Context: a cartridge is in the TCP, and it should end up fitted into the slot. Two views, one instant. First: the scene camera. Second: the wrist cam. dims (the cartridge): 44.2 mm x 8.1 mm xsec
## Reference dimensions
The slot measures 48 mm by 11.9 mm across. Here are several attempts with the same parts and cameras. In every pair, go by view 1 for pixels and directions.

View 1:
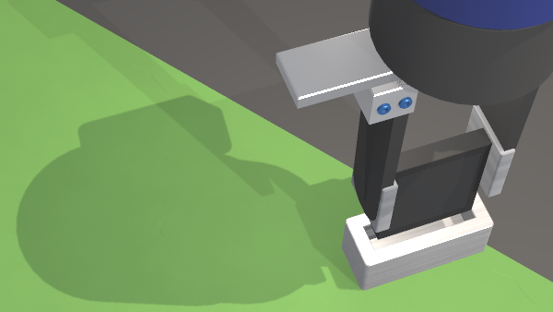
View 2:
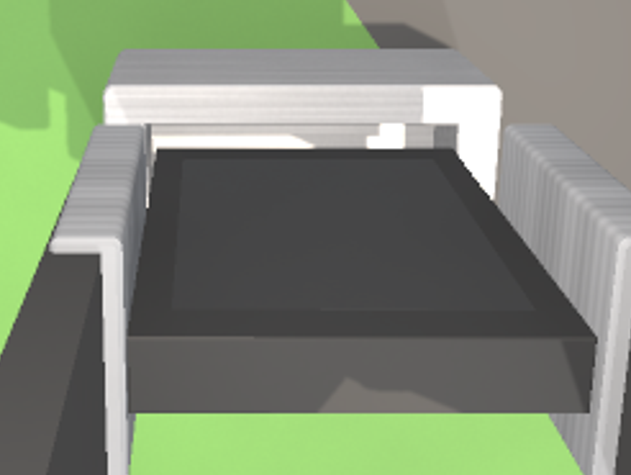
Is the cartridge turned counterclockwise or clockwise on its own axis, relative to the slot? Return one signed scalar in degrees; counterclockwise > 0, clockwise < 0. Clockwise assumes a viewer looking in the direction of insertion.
0.0

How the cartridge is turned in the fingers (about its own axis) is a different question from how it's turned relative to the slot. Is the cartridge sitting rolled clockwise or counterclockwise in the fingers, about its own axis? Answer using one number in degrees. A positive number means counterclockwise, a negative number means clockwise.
0.0
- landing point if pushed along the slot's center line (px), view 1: (420, 222)

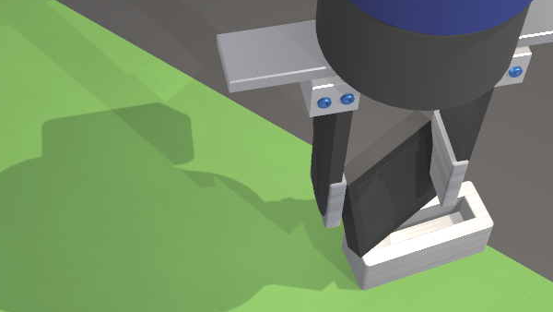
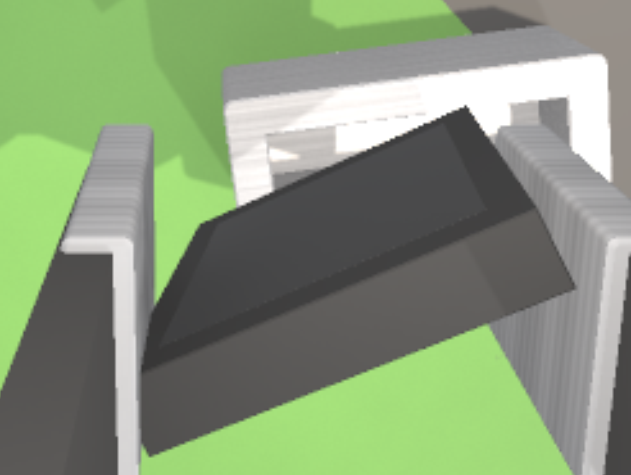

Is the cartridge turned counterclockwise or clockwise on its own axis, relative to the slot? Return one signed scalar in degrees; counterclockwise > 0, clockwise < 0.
19.7

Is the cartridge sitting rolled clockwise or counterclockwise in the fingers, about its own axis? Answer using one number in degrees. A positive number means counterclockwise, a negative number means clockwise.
26.9
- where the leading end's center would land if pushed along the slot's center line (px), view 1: (390, 232)

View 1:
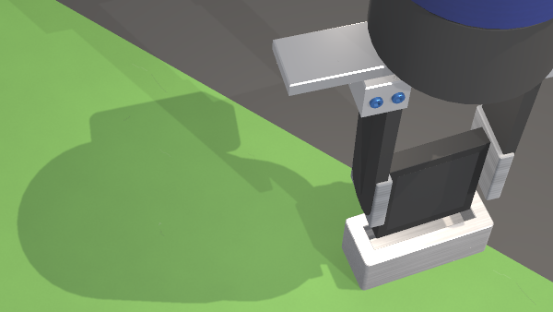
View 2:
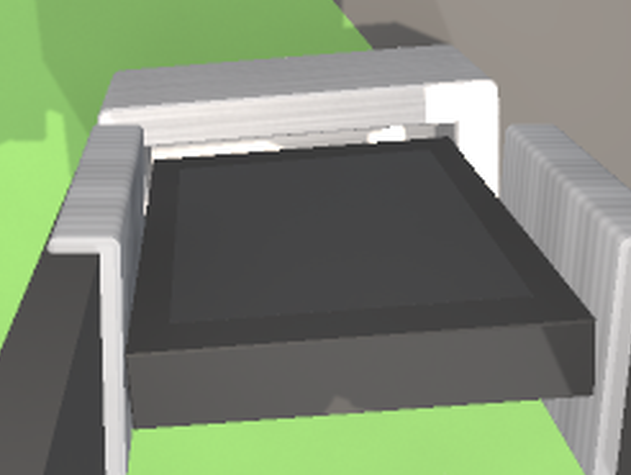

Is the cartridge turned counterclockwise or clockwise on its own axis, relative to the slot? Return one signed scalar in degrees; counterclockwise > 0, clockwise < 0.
0.0

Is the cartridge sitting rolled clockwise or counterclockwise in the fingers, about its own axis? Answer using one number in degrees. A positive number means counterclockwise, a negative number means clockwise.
4.7
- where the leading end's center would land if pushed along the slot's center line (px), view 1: (418, 219)

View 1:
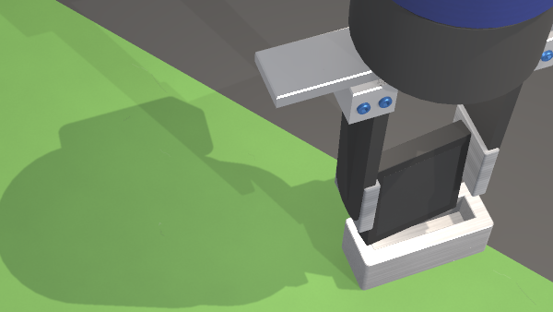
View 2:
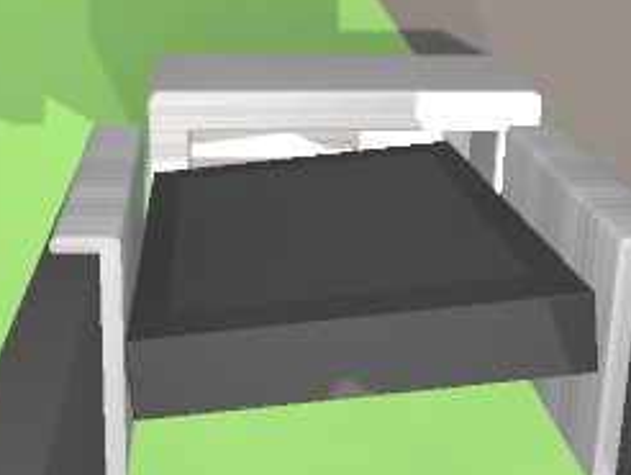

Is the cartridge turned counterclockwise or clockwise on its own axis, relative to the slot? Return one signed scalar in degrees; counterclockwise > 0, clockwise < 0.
6.5

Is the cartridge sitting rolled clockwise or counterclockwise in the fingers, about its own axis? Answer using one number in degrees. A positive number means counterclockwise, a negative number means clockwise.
6.5
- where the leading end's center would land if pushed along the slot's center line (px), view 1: (405, 226)
